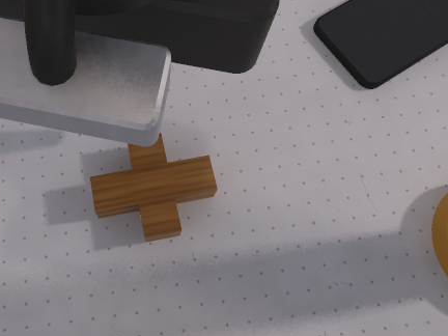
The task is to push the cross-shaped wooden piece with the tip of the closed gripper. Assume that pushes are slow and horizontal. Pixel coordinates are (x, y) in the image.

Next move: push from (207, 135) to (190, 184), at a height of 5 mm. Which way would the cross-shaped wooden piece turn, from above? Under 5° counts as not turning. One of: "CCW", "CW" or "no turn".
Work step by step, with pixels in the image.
In the image, it goes mostly down.
The center of mass is at (153, 187).
The push's line passes right of the center of mass.
Pushing down, right of the center of mass, turns it clockwise.
Answer: CW
